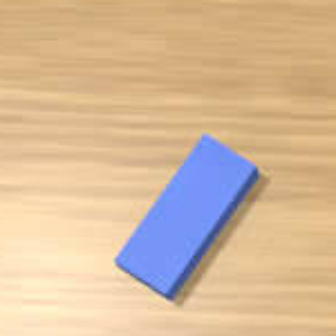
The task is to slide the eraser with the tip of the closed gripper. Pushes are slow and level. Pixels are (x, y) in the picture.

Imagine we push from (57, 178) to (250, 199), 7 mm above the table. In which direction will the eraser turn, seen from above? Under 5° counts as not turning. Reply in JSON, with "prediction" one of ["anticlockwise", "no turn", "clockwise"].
{"prediction": "clockwise"}
